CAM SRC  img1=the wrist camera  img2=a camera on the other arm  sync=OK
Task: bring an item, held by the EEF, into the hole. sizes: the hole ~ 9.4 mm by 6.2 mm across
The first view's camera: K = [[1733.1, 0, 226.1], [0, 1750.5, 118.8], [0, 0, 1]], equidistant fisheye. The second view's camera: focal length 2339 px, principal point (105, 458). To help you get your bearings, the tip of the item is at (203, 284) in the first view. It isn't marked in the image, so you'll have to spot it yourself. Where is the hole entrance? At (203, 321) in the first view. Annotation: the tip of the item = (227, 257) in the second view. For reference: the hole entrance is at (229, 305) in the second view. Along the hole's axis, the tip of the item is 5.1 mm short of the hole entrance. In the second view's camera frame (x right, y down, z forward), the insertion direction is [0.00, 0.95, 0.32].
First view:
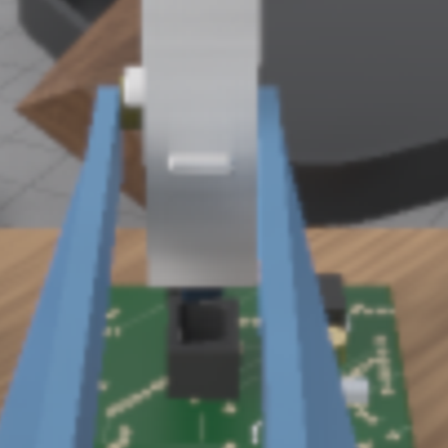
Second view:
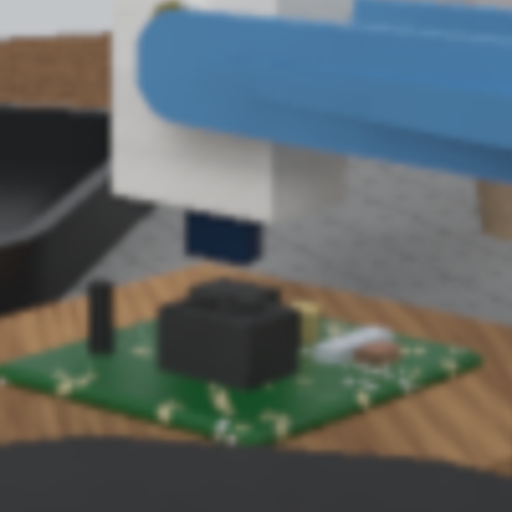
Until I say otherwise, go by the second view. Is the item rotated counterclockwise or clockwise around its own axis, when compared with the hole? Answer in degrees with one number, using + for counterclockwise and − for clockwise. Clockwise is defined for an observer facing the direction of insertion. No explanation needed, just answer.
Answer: 0
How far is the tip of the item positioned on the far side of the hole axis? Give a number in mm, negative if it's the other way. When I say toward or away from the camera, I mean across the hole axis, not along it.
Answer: +0.2
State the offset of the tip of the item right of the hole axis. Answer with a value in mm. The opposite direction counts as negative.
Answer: -0.3
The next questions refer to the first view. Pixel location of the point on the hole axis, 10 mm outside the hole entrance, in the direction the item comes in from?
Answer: (203, 251)
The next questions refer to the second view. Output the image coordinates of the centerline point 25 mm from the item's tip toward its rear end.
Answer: (231, 15)
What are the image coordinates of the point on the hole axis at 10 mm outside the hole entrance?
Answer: (230, 211)
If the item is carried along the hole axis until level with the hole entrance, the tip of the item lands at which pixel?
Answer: (226, 304)
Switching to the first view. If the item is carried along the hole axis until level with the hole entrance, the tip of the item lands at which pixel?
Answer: (203, 320)
